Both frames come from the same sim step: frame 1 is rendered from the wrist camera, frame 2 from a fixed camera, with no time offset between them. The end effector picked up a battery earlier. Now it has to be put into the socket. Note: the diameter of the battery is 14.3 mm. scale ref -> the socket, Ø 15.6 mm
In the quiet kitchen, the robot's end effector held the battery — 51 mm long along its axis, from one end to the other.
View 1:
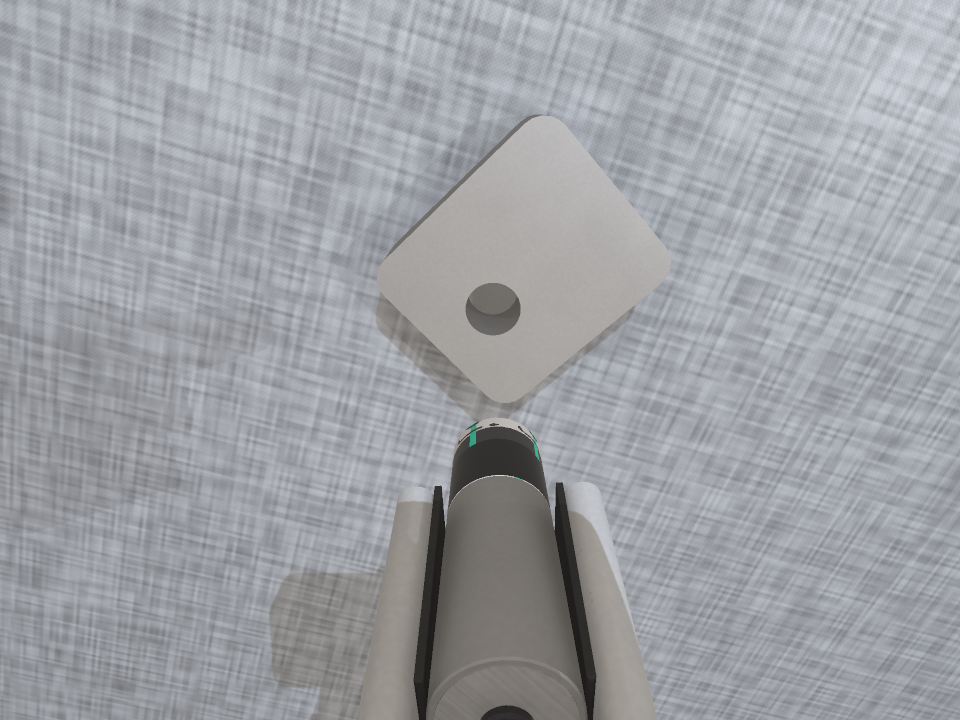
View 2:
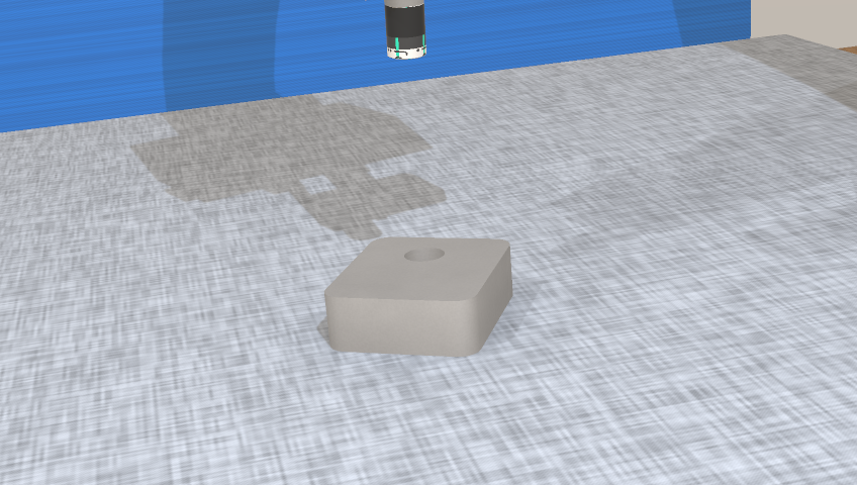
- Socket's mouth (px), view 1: (493, 309)
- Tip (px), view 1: (496, 456)
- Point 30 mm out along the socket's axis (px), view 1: (494, 348)
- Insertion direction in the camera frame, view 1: [0.00, -0.38, 0.92]
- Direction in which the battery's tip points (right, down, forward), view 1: [0.00, -0.32, 0.95]
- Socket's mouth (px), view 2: (424, 254)
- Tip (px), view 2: (407, 55)
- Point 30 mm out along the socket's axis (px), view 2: (418, 179)
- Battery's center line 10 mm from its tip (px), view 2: (405, 27)
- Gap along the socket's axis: 77.2 mm
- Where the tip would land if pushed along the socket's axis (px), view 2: (423, 254)
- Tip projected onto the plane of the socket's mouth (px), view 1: (493, 311)
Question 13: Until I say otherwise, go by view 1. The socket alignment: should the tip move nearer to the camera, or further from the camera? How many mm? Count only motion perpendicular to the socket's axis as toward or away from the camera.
0.5 mm nearer
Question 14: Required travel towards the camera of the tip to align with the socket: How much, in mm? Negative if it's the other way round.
0.5
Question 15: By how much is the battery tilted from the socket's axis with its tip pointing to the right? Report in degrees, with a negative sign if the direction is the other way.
0
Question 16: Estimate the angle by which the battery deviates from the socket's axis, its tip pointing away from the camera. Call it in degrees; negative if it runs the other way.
4
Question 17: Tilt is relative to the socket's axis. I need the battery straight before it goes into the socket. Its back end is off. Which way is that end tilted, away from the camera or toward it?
Toward the camera.
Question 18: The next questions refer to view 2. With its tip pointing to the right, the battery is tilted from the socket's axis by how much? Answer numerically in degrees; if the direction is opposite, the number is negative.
-2
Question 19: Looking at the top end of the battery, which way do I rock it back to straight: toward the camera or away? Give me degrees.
Away from the camera, 3°
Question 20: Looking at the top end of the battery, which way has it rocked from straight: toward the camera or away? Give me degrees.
Toward the camera, 3°
